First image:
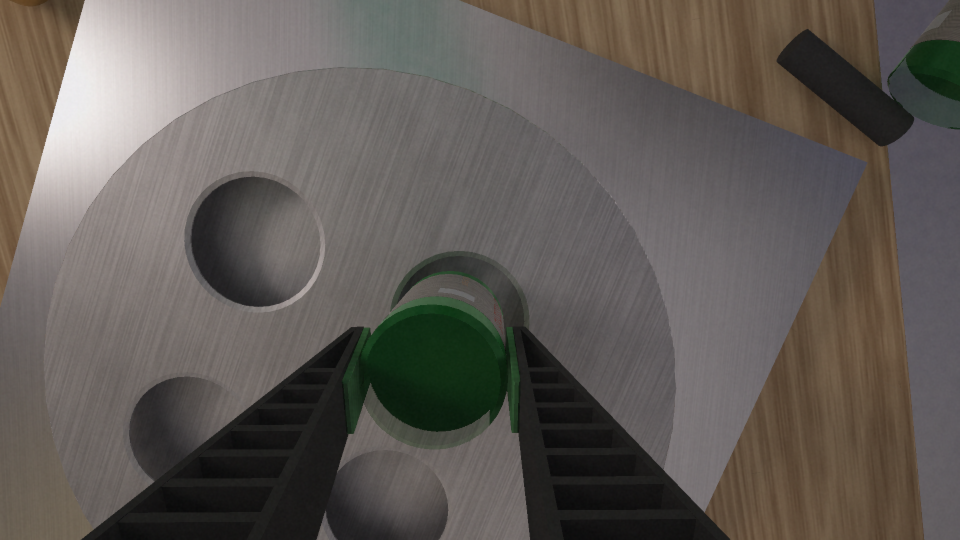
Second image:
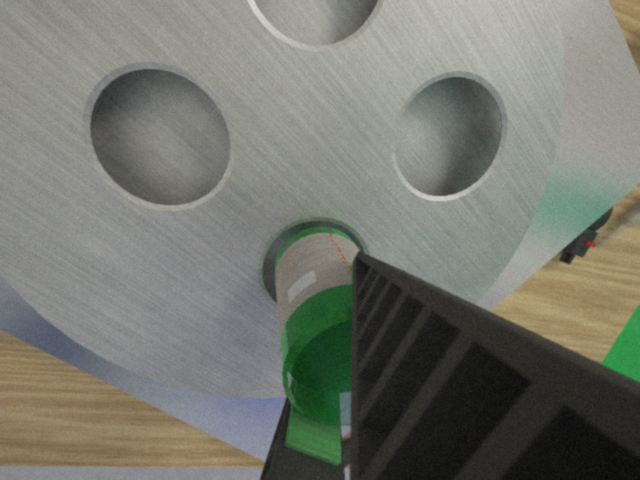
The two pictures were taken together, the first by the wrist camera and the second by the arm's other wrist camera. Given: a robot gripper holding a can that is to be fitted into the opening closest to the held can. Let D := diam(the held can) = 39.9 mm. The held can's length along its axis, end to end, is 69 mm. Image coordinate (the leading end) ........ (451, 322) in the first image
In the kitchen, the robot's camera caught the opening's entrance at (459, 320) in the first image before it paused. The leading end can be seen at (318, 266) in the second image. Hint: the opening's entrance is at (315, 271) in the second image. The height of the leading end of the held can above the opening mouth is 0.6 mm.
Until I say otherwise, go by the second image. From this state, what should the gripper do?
It's lined up and straight, so slide it straight in.

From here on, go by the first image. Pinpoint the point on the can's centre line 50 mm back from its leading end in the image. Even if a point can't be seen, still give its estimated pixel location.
(438, 359)

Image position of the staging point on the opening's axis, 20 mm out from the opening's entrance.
(456, 333)

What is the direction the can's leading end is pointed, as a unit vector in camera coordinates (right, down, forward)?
[0.02, -0.13, 0.99]

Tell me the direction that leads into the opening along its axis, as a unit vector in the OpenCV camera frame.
[0.02, -0.13, 0.99]

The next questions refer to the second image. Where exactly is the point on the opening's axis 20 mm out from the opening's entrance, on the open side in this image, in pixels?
(323, 293)

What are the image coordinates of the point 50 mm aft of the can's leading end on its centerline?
(341, 332)

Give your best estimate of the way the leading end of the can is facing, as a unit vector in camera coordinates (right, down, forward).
[-0.16, -0.35, 0.92]

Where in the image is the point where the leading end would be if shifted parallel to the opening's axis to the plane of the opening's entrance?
(317, 265)

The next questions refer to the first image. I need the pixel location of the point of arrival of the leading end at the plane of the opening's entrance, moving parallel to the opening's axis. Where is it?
(451, 321)
